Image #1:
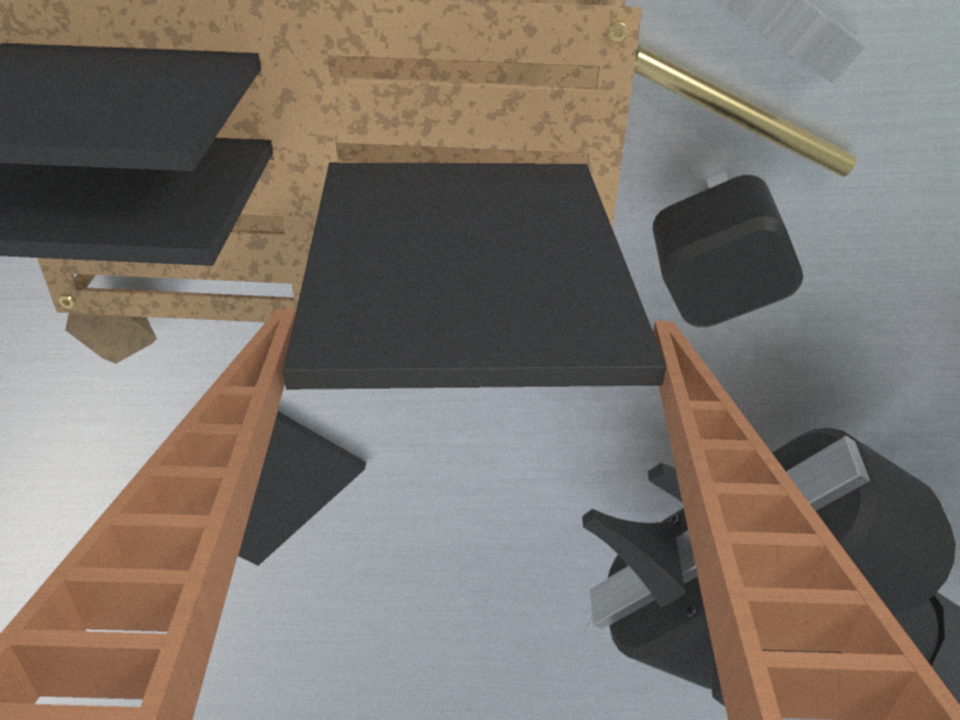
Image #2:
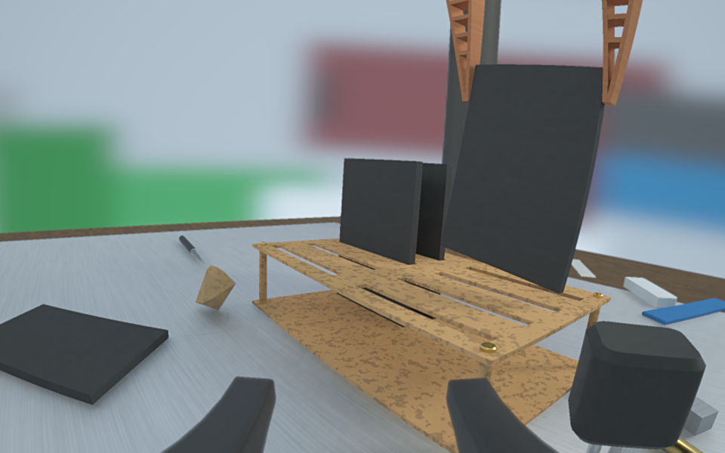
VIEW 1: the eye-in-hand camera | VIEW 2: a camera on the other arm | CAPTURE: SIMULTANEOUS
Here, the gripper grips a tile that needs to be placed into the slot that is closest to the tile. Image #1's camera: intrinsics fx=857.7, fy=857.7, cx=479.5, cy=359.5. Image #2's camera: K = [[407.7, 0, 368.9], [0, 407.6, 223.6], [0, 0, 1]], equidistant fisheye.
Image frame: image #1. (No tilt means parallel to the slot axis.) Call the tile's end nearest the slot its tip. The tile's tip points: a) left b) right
a

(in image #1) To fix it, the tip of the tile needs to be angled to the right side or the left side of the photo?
It needs to be angled to the right side.

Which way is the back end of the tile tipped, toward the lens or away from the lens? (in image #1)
Toward the lens

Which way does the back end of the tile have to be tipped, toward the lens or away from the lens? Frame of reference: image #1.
Away from the lens

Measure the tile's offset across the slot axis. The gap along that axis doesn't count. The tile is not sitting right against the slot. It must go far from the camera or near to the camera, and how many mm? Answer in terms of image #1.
Far from the camera, by 1.7 mm.

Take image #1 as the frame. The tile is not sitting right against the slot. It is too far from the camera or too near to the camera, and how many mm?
Too near to the camera, by 1.7 mm.
